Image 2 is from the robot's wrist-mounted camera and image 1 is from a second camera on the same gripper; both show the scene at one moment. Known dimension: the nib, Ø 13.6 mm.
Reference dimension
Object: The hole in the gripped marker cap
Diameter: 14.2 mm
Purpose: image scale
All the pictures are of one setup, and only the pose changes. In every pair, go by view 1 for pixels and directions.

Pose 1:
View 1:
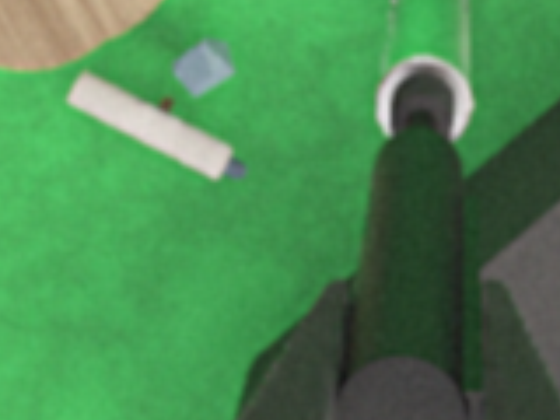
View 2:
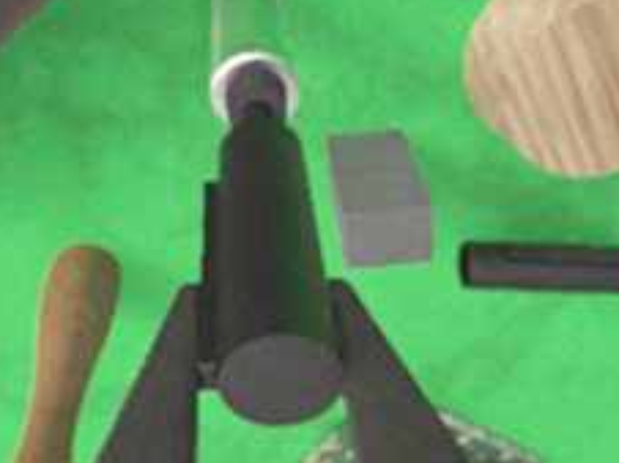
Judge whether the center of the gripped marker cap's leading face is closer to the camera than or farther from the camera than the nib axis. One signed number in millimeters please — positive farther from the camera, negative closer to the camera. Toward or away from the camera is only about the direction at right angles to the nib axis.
0
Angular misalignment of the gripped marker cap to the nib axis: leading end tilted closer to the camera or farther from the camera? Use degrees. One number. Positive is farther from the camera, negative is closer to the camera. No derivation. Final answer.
0.0
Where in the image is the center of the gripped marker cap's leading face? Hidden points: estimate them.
[418, 172]

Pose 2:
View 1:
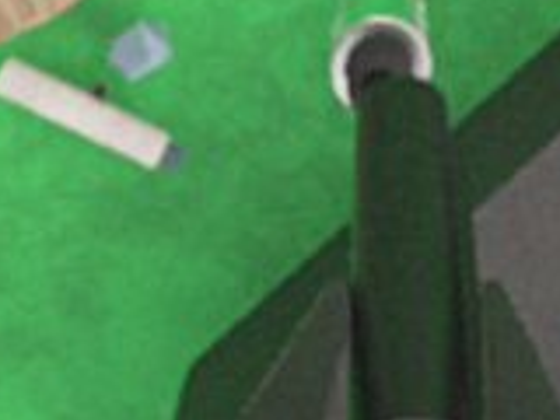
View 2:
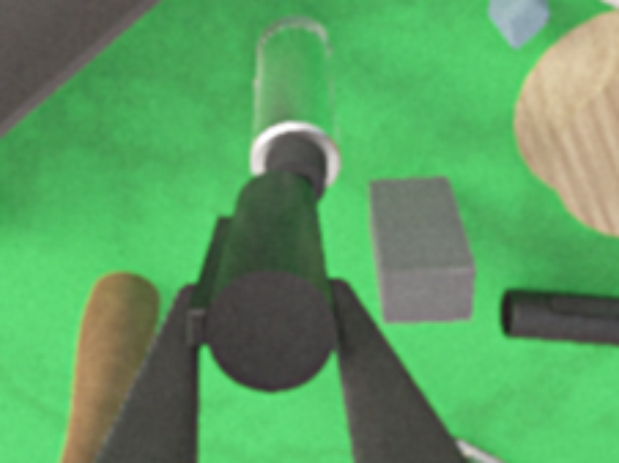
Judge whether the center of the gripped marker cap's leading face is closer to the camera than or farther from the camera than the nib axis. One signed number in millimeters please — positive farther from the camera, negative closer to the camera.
0
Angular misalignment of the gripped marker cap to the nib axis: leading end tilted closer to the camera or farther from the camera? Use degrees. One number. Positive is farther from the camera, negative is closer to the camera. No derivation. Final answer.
-21.0
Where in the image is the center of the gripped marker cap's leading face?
[401, 109]
